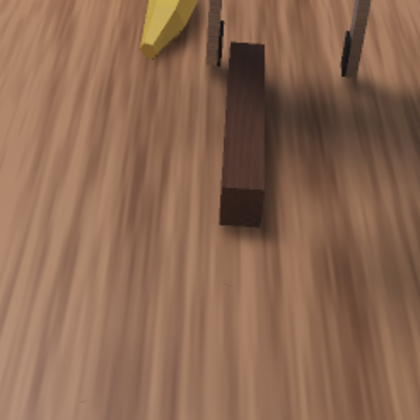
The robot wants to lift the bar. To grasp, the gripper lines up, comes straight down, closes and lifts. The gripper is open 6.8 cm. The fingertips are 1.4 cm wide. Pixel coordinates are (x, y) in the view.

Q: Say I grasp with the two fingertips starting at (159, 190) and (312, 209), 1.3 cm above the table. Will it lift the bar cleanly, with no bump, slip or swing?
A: Yes.
